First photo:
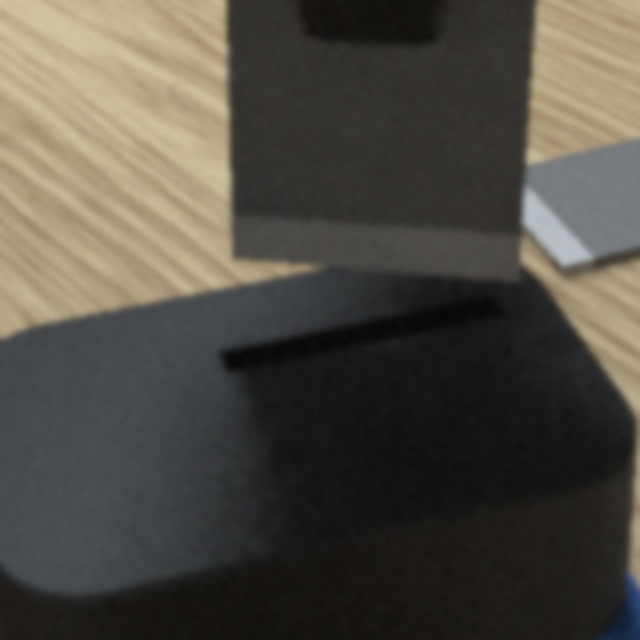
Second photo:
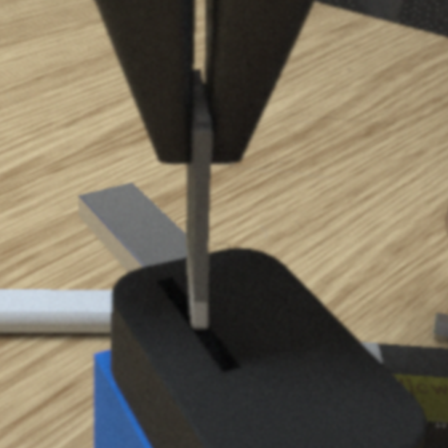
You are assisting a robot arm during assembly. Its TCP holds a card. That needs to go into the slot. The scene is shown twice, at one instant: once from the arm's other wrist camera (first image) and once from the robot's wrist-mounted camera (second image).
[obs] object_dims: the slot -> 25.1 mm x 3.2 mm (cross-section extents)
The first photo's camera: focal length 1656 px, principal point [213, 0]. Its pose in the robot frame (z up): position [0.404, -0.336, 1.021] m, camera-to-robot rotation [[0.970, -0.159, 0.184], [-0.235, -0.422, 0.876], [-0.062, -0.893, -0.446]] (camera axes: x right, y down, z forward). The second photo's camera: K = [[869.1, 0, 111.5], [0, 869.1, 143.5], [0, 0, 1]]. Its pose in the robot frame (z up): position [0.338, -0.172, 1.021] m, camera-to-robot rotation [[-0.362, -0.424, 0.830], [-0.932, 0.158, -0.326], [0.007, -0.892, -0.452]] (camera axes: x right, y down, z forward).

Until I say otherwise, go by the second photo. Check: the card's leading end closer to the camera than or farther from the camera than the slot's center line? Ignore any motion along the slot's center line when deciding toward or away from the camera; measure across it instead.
farther

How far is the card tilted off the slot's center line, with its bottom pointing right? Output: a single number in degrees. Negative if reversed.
2.0

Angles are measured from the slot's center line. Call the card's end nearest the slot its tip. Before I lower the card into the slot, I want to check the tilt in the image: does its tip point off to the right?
Yes

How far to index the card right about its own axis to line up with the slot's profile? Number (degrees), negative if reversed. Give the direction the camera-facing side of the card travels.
23.2

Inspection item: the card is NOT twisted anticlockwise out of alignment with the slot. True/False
True

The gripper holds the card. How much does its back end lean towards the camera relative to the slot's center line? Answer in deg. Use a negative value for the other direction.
-1.7
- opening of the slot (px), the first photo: [363, 333]
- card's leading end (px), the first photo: [374, 264]
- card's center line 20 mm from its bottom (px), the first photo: [378, 52]
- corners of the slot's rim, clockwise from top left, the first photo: [216, 350], [493, 294], [507, 315], [225, 374]
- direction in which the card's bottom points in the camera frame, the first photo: [0.02, 0.91, 0.42]
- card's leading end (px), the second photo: [195, 282]
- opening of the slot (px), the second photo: [195, 321]
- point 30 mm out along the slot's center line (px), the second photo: [206, 158]
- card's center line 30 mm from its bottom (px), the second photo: [198, 109]
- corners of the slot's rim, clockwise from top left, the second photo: [155, 280], [172, 276], [242, 368], [223, 373]
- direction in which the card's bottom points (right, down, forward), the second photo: [0.02, 0.91, 0.42]
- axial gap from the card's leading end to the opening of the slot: 6.9 mm
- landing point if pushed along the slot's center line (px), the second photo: [193, 317]
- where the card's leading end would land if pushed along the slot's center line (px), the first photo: [375, 331]

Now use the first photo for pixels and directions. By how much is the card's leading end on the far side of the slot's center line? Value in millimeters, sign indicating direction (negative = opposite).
0.2
